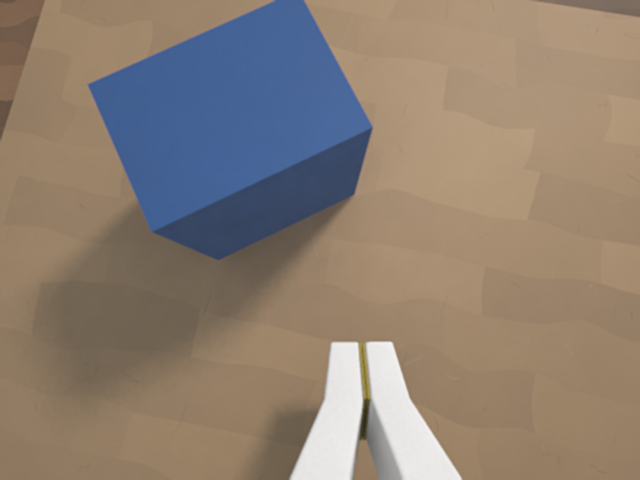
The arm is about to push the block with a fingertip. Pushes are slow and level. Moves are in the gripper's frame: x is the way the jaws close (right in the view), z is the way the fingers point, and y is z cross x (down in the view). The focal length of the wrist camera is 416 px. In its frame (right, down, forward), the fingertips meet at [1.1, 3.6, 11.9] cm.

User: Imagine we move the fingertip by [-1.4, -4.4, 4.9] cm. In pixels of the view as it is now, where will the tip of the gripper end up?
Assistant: [310, 146]

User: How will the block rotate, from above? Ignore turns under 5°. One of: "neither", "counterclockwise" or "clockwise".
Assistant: counterclockwise
